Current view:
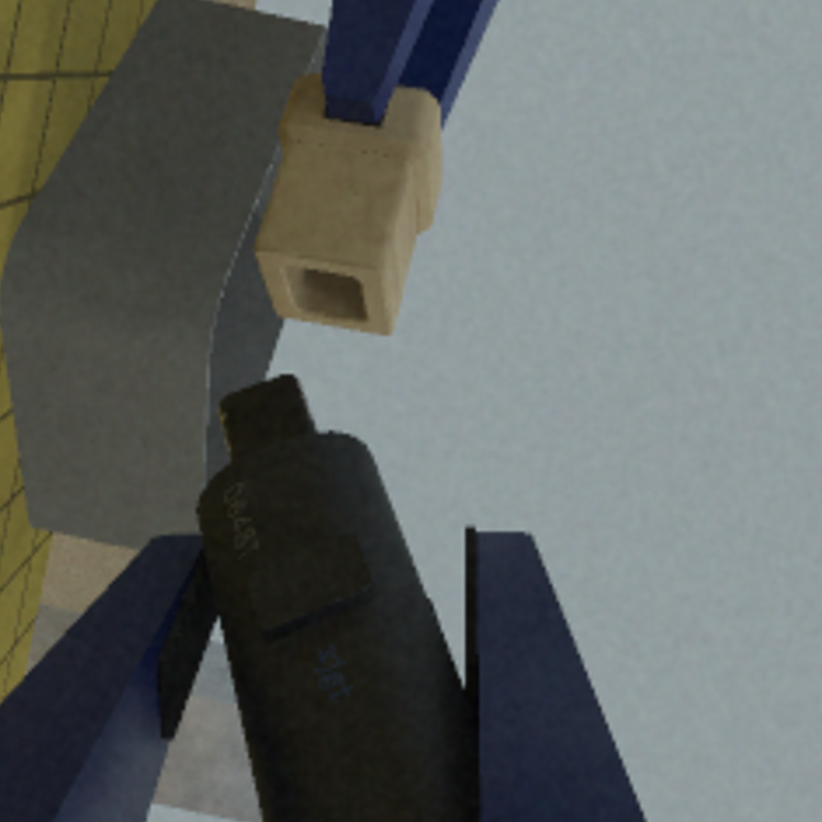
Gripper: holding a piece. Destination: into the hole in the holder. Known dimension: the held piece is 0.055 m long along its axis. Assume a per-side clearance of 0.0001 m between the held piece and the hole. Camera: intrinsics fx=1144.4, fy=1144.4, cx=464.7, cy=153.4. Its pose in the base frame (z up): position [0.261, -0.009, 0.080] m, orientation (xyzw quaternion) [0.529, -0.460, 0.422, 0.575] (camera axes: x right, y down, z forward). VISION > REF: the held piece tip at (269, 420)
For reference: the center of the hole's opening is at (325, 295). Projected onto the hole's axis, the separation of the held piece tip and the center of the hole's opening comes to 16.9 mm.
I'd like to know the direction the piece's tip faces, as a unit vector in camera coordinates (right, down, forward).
[-0.35, -0.54, 0.76]

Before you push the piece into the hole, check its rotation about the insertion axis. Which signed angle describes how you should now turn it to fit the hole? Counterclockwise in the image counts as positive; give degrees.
-6°

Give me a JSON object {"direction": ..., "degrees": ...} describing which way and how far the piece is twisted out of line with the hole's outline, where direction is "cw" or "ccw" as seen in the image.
{"direction": "ccw", "degrees": 6}

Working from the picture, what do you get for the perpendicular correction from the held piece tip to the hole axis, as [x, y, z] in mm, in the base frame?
[-2.8, -3.8, 1.7]

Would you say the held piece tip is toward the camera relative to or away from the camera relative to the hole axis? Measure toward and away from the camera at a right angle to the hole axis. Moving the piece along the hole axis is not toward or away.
Toward

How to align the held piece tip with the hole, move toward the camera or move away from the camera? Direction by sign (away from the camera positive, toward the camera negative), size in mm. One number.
4.5

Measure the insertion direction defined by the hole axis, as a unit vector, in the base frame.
[0.80, -0.59, 0.01]

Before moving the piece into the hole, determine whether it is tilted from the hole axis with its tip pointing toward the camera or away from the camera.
Away

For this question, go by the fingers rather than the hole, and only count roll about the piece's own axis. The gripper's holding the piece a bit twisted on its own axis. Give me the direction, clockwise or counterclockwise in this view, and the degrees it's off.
Counterclockwise, 8°

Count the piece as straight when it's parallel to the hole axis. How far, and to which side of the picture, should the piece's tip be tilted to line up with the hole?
24° to the right

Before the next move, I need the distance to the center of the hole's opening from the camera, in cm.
13.3 cm

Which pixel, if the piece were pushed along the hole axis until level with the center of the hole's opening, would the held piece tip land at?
(311, 275)

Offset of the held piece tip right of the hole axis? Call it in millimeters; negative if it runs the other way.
-2.2

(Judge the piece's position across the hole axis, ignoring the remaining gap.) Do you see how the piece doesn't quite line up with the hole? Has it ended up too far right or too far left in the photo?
It's ended up too far left.

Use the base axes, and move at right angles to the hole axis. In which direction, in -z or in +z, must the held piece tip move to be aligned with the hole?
+z

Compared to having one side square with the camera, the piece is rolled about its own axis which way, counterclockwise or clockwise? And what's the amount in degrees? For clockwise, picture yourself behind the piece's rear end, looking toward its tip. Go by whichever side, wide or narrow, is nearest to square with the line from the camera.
Counterclockwise, 3°

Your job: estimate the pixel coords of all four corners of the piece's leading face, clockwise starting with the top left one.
(216, 398), (294, 369), (318, 440), (244, 468)

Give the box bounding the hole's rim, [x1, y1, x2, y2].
[281, 265, 367, 324]
